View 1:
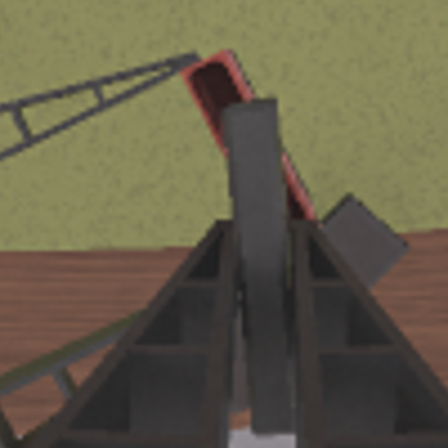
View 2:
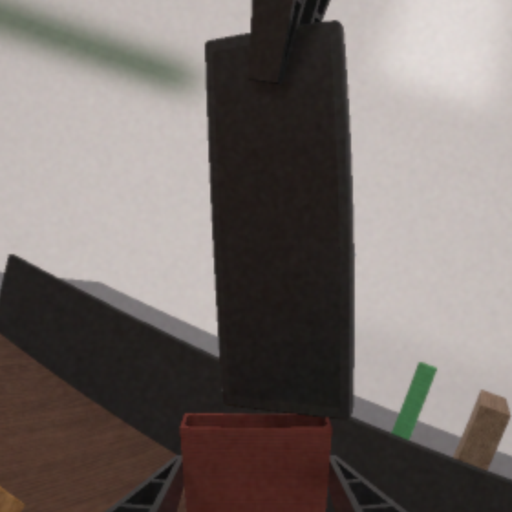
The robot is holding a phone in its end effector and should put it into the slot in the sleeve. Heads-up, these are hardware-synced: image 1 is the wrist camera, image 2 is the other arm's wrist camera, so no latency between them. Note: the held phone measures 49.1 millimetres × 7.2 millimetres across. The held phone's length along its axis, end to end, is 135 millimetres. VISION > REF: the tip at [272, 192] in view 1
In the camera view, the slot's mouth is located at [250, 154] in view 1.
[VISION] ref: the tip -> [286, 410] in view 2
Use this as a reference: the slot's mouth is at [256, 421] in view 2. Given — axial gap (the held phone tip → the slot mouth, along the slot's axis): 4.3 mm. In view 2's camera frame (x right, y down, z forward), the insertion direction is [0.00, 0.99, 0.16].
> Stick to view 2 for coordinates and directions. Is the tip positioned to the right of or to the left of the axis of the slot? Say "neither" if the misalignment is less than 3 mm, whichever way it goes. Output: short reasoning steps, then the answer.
Tip at [286, 410], slot at [256, 421]
Gap along the axis ≈ 4.3 mm
Pushed straight in, it lands at [285, 420]
Its miss has a component of 29.9 px right
Scale that way ≈ 2.71 px/mm
Offset = 29.9 / 2.71 = 11.0 mm
So: right
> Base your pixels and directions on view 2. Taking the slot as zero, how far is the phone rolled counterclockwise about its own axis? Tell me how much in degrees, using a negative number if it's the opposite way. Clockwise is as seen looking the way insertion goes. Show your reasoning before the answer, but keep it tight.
Across its tip, its midline runs from [228, 402] to [348, 417]
Matched to the slot, that would run from [222, 412] to [349, 406]
So it's rolled about 22° clockwise
So: -22
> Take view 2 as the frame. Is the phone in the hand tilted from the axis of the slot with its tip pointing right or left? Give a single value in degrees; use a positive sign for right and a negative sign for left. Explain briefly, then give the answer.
Tip at [286, 410]
50 mm back along its center line: [282, 276]
If it were straight, that would be at [288, 276]
The difference has a component of 6.1 px left
At about 2.93 px/mm, that's 6.1 / 2.93 = 2.1 mm
Its rear end leans asin(2.1 / 50) = 2° that way, so its tip points right
So: 2
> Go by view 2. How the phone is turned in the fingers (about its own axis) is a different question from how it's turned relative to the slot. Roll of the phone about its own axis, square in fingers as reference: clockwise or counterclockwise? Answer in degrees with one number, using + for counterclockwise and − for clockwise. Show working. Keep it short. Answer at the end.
Across its tip, its midline runs from [228, 402] to [348, 417]
Square in the fingers, that would run from [231, 400] to [347, 419]
So it's rolled about 6° counterclockwise
So: 6
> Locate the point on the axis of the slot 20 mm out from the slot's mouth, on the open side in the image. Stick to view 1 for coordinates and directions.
[249, 161]
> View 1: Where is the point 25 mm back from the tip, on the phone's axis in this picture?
[270, 202]
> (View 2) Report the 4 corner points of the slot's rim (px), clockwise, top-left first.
[187, 414], [324, 414], [328, 426], [183, 426]
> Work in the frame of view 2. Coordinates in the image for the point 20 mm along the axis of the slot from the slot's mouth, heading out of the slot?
[256, 371]
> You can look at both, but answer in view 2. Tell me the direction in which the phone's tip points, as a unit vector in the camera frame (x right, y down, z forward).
[0.04, 0.99, 0.16]
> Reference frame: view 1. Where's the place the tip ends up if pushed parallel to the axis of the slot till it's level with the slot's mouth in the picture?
[271, 190]
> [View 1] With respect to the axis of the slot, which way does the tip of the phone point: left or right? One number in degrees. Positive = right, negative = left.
1
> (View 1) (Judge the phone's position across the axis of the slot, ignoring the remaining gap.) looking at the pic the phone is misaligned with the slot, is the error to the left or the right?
to the right
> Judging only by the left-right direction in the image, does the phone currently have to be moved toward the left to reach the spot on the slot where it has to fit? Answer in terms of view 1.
Yes
